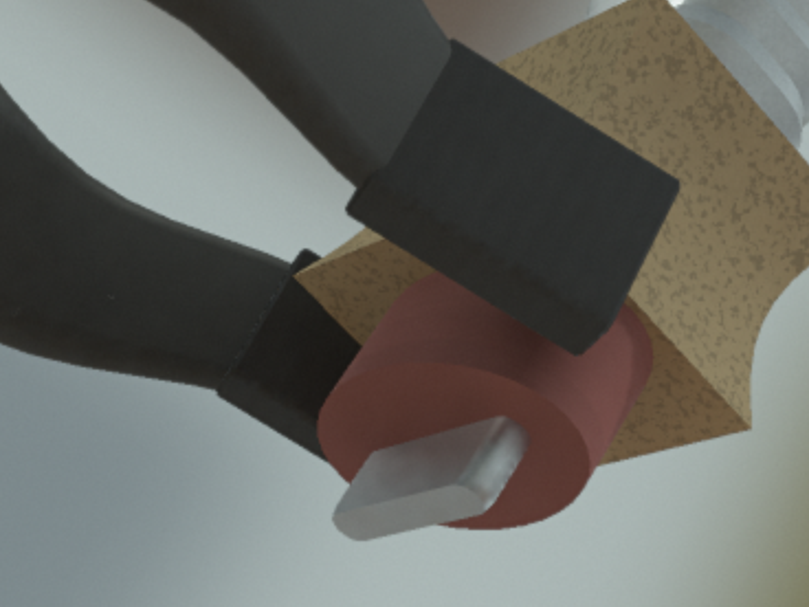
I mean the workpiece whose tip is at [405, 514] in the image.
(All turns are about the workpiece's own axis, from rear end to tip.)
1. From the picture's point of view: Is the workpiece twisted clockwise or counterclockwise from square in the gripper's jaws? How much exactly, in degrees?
18° clockwise

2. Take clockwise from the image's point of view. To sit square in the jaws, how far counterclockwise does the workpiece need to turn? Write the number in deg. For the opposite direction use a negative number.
18

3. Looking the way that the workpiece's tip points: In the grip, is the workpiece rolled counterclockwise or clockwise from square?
counterclockwise
